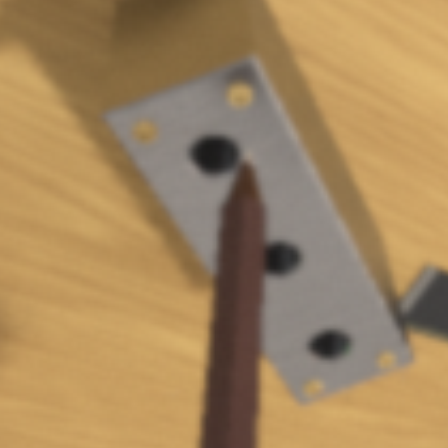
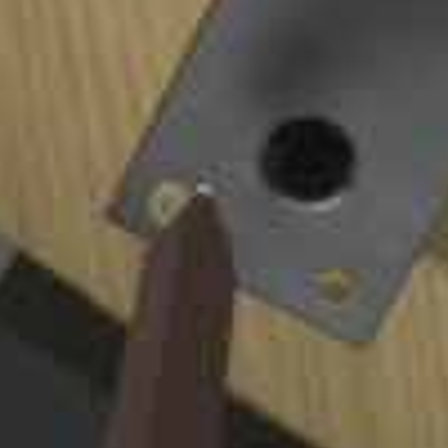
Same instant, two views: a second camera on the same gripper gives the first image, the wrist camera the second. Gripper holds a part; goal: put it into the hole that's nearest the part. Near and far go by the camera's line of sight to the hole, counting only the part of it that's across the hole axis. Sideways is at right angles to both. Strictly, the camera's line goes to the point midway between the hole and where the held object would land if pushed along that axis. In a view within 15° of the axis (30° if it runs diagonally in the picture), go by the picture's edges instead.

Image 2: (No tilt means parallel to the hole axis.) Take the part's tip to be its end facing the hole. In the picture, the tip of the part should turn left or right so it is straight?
right

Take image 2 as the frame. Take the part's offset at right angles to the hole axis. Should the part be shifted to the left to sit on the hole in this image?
No

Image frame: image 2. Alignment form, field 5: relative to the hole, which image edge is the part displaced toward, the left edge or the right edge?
Left edge
